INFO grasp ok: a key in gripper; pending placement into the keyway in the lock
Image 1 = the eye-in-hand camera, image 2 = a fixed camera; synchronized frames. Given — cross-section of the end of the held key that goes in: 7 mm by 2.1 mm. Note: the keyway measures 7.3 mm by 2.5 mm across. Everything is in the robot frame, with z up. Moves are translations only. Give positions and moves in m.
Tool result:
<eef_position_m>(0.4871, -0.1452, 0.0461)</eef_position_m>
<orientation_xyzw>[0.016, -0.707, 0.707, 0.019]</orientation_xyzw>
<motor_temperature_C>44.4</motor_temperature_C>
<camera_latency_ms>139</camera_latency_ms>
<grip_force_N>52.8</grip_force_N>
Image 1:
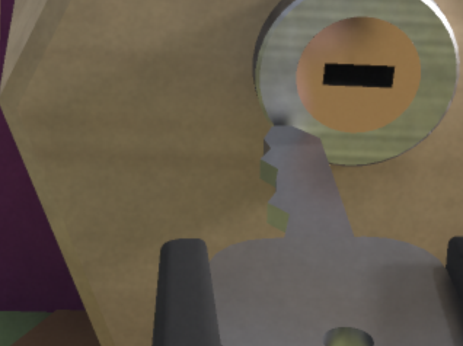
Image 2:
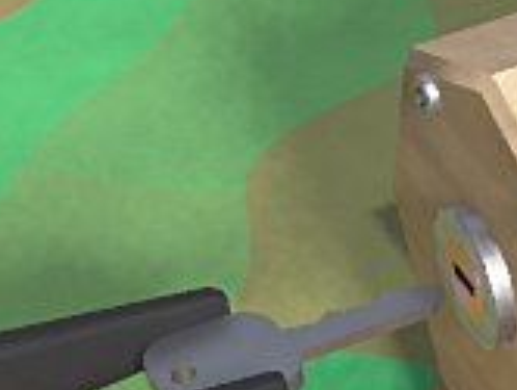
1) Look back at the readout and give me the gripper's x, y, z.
(0.4871, -0.1452, 0.0461)
